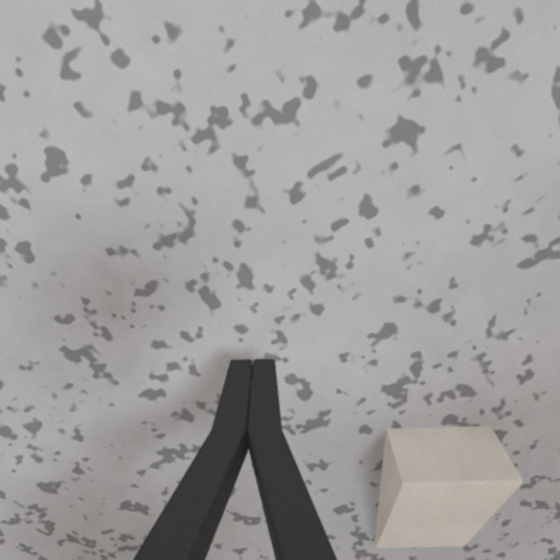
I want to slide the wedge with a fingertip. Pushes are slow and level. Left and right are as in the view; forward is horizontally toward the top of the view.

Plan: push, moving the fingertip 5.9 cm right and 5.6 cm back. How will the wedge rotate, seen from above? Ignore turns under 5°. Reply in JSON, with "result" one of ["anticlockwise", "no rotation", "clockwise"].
{"result": "clockwise"}

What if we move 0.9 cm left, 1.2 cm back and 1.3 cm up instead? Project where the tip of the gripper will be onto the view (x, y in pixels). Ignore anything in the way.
(219, 434)
